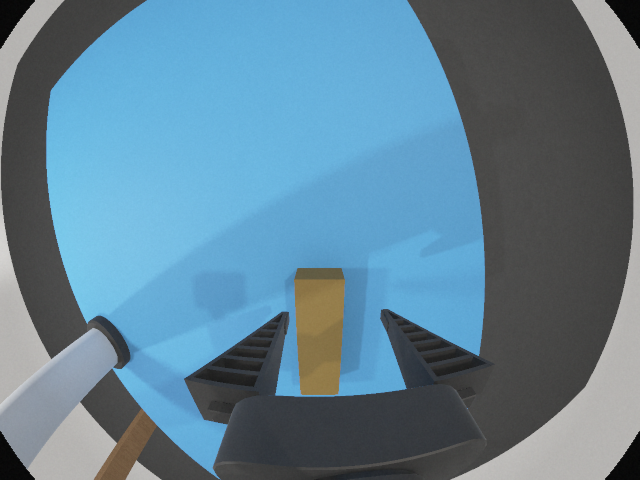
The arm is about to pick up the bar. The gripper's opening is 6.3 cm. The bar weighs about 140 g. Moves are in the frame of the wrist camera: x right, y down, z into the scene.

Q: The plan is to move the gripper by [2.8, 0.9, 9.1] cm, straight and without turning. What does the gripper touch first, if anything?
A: The bar

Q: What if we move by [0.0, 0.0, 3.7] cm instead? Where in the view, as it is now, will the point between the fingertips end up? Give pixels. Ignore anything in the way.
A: [332, 302]

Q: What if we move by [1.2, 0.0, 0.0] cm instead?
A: [353, 315]

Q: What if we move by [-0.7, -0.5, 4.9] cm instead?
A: [324, 293]

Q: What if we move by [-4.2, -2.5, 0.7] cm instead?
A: [274, 279]
